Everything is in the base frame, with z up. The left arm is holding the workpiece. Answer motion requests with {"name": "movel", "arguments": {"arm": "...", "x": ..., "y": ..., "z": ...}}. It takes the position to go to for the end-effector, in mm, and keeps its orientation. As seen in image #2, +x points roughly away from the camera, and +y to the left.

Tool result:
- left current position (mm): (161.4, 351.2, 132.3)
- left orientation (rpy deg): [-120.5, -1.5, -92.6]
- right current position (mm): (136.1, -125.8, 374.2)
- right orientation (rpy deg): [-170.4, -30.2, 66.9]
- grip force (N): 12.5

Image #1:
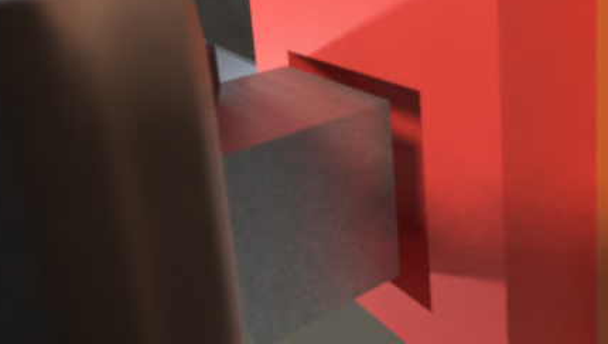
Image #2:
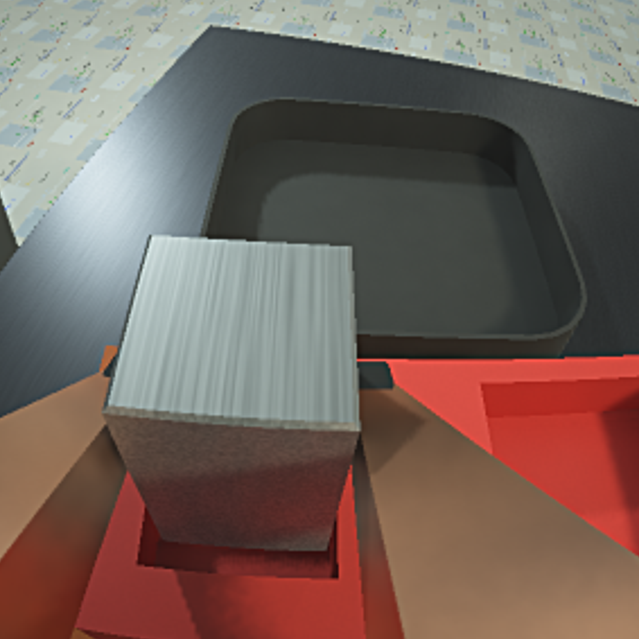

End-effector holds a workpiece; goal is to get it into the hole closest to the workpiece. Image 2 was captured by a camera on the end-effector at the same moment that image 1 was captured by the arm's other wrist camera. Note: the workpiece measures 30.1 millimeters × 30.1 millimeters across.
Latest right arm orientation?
[-170.4, -30.2, 66.9]
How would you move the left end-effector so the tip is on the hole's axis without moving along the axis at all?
{"name": "movel", "arguments": {"arm": "left", "x": 160.0, "y": 352.5, "z": 132.3}}
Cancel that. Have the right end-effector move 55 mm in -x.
{"name": "movel", "arguments": {"arm": "right", "x": 81.1, "y": -125.8, "z": 374.2}}
